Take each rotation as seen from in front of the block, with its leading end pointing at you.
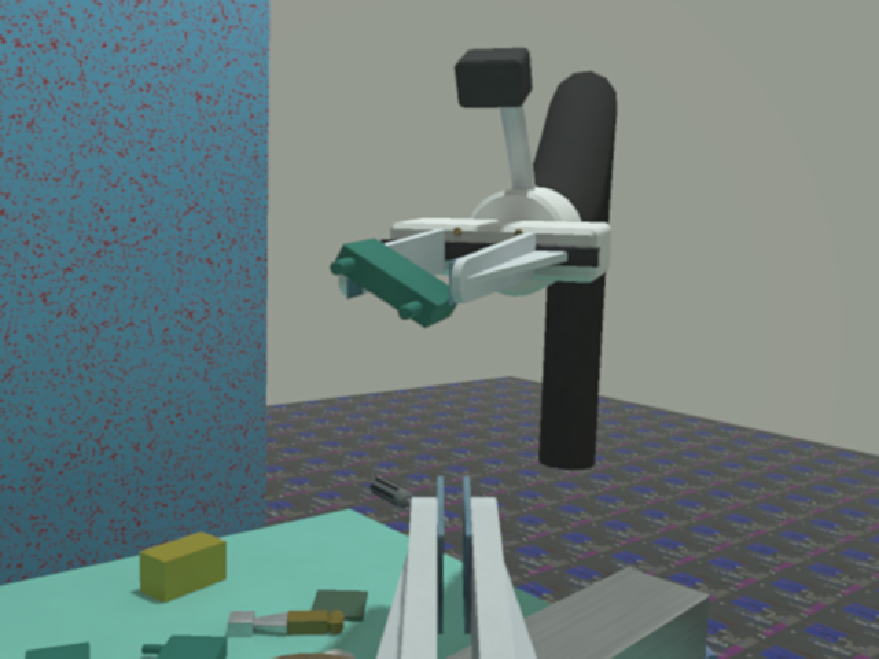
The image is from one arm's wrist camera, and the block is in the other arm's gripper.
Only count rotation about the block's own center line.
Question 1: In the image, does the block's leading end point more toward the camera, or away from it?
toward
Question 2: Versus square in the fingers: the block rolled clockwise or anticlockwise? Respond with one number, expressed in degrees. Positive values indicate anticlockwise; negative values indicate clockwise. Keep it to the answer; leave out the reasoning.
-29
